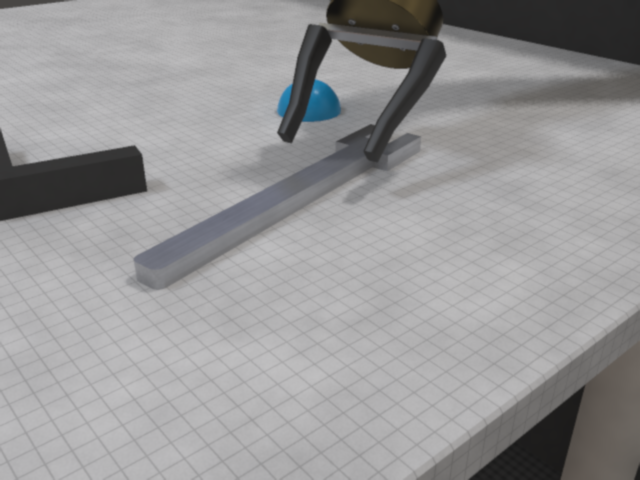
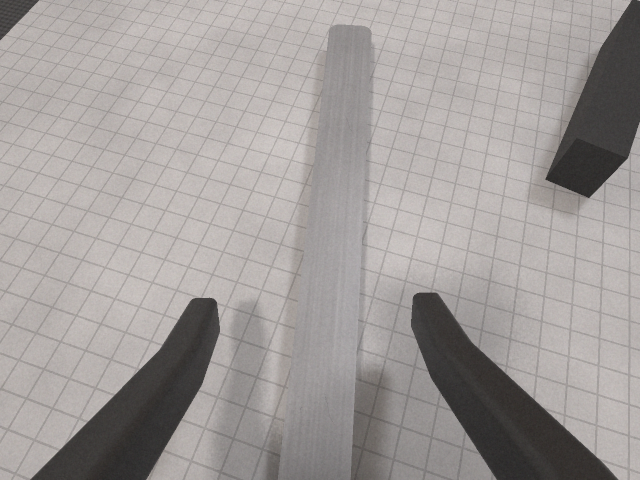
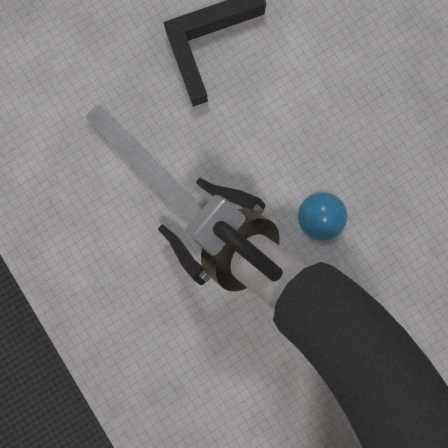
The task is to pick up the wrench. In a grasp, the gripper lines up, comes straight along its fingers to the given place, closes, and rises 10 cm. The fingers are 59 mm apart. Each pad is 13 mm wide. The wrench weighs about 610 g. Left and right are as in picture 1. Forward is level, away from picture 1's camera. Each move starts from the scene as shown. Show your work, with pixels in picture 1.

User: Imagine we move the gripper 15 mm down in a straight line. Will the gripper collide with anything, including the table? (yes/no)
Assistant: Path of the gripper's tip: [326, 146] to [326, 168]
Height above the table: 30 mm to 14 mm
Nothing is in the way.
Answer: no

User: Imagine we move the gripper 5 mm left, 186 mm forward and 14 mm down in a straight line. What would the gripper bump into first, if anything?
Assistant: Path of the gripper's tip: [326, 146] to [319, 87]
Height above the table: 30 mm to 16 mm
After 122 mm, a finger hits the dome at [296, 92].
Answer: The dome

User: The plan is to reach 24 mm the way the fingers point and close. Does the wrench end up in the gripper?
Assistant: Open fingertips: [275, 168] and [351, 187]
Their height above the table: 14 mm
Way in: clear.
The fingers overlap it by 5 mm from their tips.
Width at the pads: 21 mm
Once gripped, the pads press on it about 10° from head-on.
Weight: about 610 g
Center of mass: [305, 186]
The pads can hold that.
Answer: Yes

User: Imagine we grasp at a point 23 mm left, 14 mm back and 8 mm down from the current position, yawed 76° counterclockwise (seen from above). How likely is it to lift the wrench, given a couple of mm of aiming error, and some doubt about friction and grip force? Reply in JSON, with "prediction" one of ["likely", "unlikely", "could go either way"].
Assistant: Open fingertips: [258, 179] and [323, 154]
Their height above the table: 22 mm
Way in: clear.
Between the pads: nothing. They close 5 mm to the side of it.
Answer: {"prediction": "unlikely"}

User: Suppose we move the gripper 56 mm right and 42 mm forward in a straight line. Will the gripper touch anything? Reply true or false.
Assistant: Path of the gripper's tip: [326, 146] to [402, 125]
Height above the table: 30 mm to 30 mm
Nothing is in the way.
Answer: false

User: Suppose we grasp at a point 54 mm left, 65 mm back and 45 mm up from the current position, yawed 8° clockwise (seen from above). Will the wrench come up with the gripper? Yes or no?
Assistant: Open fingertips: [194, 102] and [269, 124]
Their height above the table: 75 mm
Way in: clear.
Between the pads: nothing. They close 75 mm to the side of it.
Answer: No
